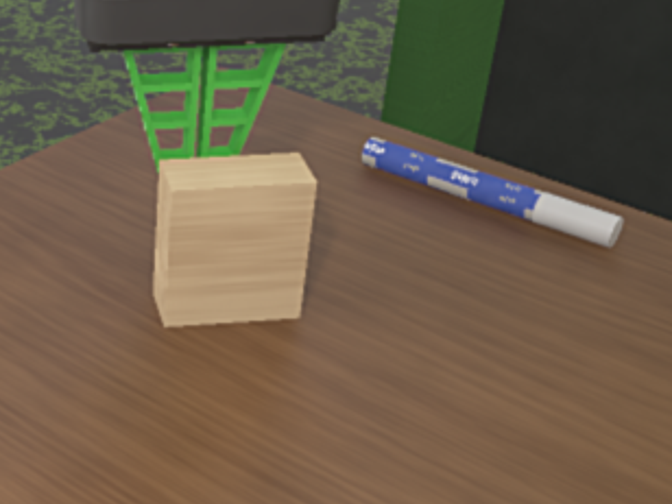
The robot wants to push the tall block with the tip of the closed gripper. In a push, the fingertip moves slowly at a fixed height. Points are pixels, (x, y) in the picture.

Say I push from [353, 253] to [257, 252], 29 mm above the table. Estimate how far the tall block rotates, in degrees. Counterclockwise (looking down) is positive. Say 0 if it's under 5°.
0
